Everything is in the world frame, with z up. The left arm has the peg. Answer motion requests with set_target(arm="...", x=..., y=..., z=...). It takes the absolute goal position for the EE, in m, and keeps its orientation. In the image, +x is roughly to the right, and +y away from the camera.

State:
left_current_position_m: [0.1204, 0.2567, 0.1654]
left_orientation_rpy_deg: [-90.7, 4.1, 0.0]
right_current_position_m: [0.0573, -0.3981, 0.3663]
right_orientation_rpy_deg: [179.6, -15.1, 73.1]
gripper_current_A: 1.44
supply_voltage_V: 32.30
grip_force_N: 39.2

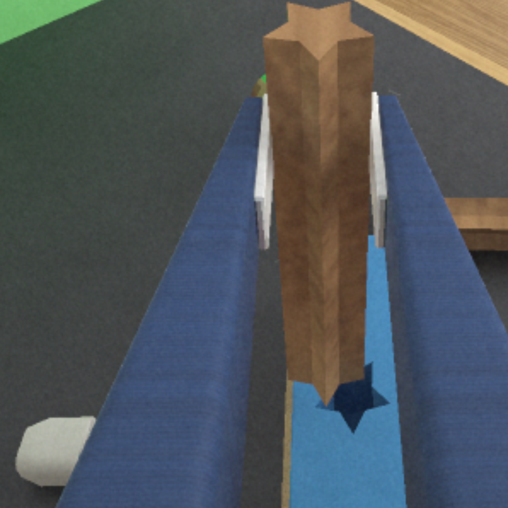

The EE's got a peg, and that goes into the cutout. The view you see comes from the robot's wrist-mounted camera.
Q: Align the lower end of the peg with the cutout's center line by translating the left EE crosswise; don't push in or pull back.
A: set_target(arm="left", x=0.1259, y=0.2566, z=0.1654)
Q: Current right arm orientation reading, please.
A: [179.6, -15.1, 73.1]
